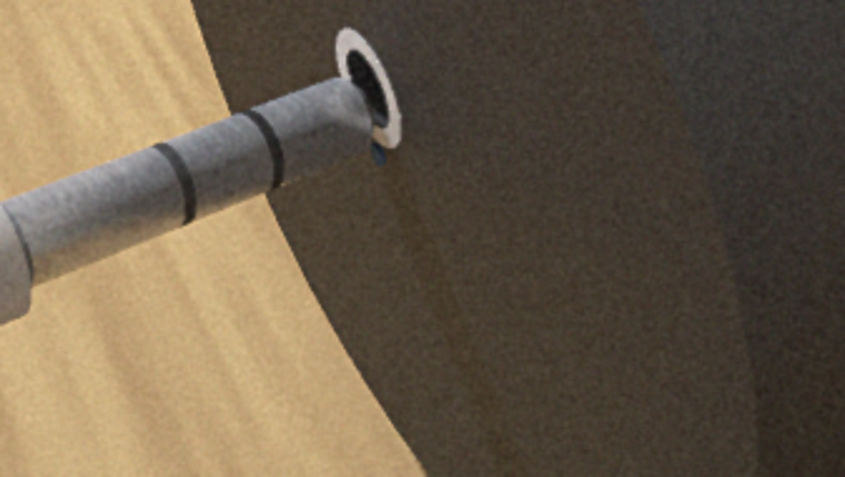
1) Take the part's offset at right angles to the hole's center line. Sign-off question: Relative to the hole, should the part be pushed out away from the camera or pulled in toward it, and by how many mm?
In toward the camera, 2.8 mm

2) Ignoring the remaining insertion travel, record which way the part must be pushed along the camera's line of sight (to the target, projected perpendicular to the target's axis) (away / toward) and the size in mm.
Toward, 2.8 mm

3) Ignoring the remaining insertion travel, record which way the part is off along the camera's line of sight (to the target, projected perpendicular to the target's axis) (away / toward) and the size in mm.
Away, 2.8 mm

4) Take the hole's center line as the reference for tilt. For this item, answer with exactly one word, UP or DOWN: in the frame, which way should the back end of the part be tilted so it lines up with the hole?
DOWN

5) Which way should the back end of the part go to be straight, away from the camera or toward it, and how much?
Away from the camera, 12 degrees.

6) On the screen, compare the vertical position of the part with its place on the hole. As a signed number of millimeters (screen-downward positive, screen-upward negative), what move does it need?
-1.3 mm
